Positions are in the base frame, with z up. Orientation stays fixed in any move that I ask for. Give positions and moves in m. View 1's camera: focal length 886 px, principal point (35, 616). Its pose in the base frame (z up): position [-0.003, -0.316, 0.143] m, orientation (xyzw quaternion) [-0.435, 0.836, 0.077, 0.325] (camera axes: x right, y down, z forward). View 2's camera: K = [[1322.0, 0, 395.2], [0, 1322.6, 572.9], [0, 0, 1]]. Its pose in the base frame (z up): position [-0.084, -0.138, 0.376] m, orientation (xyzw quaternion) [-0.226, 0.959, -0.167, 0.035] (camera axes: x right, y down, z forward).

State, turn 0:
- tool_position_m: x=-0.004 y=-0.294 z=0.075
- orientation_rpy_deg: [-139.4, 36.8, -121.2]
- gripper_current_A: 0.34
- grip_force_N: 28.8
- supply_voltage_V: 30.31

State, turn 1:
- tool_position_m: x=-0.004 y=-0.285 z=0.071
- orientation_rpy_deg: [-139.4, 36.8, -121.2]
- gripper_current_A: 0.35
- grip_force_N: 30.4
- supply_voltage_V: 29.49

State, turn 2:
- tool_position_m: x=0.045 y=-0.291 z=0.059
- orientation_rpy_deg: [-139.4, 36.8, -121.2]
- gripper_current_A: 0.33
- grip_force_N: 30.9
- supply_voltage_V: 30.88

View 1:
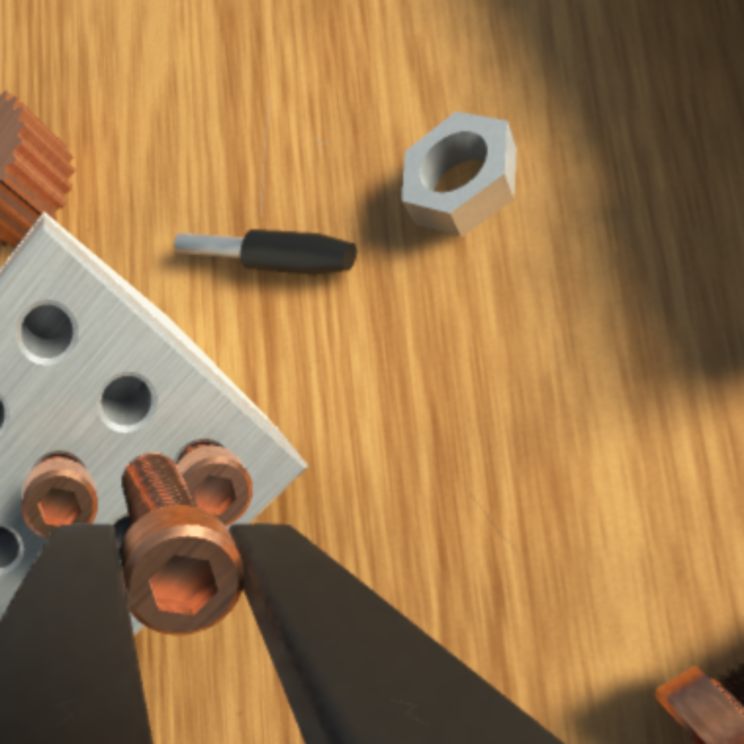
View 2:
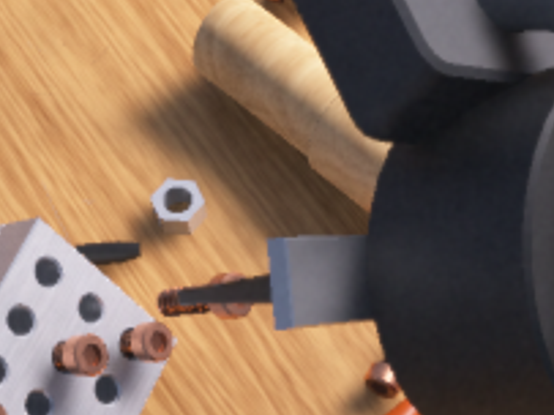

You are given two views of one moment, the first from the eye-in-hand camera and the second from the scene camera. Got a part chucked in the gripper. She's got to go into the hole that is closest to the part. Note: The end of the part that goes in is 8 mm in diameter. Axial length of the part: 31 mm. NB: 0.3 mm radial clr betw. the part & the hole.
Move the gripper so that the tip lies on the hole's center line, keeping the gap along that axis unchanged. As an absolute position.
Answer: x=0.045 y=-0.291 z=0.060
